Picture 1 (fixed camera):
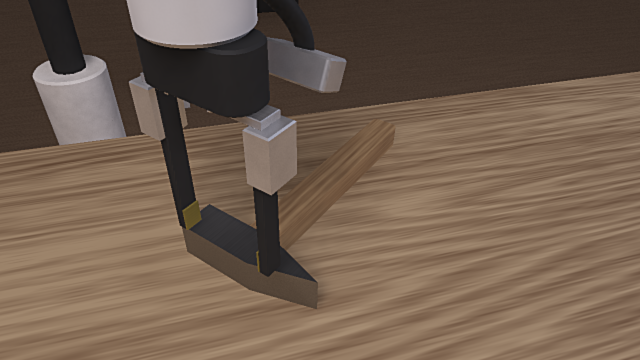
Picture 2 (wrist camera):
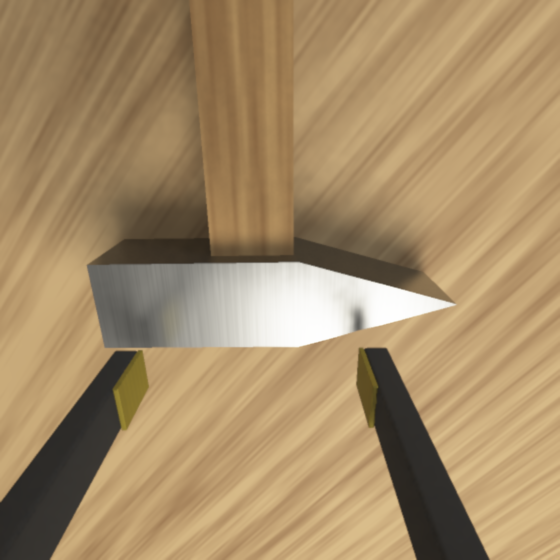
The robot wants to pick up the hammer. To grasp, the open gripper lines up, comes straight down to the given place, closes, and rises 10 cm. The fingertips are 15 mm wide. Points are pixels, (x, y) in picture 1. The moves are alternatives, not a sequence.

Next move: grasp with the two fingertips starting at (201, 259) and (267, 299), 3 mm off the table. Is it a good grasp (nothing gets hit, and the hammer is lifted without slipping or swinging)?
No.

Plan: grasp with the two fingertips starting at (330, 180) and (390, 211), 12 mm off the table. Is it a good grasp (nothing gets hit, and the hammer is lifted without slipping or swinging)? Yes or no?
No
